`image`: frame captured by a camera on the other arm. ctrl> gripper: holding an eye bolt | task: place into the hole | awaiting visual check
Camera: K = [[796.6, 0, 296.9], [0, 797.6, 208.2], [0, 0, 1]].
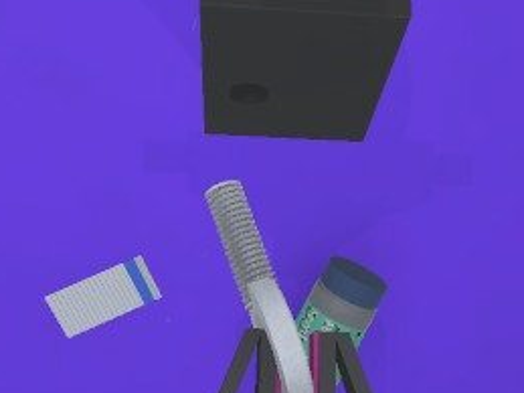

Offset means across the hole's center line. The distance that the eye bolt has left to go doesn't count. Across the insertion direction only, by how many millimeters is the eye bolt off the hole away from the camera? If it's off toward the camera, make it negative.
-6.4 mm
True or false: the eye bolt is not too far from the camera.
True
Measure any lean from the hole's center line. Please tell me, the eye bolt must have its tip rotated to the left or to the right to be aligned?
To the right.
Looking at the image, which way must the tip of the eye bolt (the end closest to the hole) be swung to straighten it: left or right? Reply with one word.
right
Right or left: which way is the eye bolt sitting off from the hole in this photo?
left
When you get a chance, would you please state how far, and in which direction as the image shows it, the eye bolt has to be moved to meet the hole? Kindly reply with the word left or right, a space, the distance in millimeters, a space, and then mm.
right 3.0 mm
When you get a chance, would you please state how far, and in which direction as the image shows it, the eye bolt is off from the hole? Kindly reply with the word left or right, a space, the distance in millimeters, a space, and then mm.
left 3.0 mm
